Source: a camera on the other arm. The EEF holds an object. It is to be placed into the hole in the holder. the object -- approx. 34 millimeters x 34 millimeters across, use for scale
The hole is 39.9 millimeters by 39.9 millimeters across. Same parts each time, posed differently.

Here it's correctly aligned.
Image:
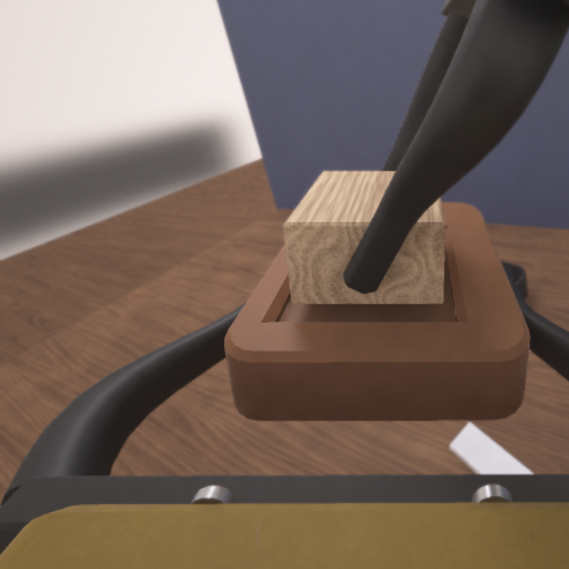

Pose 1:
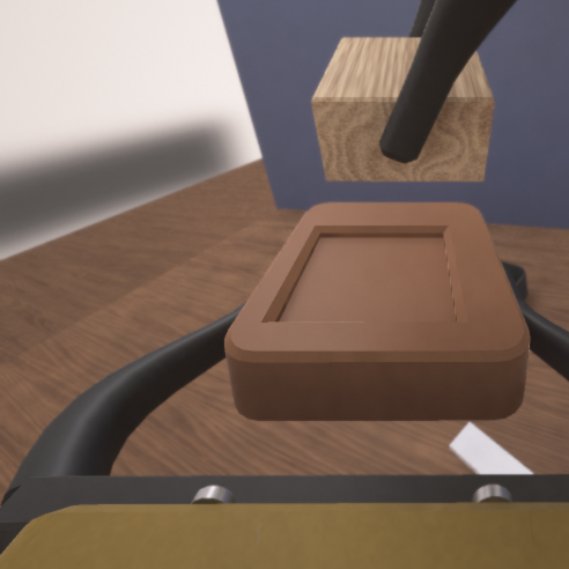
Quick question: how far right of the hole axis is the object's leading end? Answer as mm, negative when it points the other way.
9
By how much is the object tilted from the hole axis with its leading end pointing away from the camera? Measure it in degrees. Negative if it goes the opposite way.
20
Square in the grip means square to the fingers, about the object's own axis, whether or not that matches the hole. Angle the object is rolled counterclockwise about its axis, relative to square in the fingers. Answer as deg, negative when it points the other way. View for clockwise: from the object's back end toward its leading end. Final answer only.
0
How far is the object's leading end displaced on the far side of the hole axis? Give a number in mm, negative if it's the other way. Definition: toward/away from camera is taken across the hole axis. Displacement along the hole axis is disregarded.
3
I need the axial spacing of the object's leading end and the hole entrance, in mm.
34 mm
